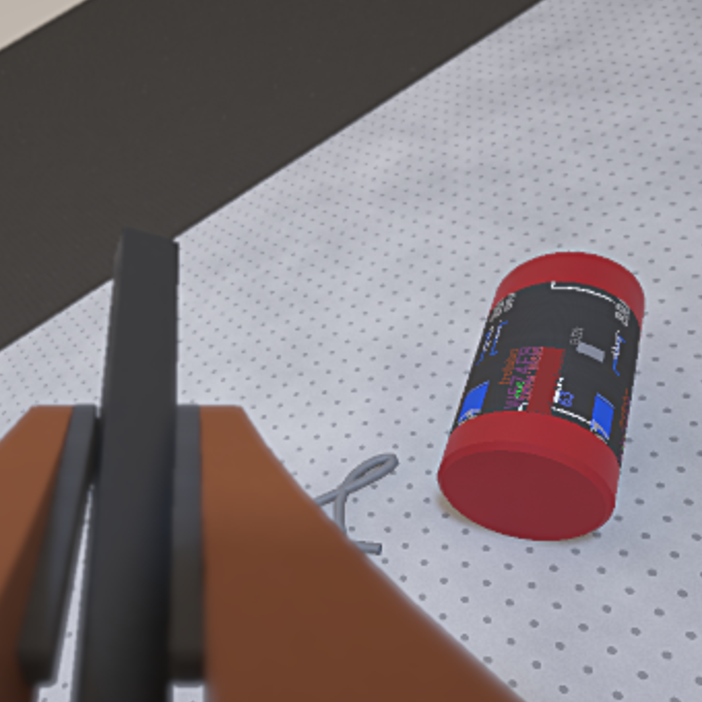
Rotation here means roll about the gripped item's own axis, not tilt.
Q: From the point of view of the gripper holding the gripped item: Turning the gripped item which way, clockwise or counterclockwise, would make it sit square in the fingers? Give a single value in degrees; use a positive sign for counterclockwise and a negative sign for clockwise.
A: 19
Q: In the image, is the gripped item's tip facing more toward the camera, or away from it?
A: Away
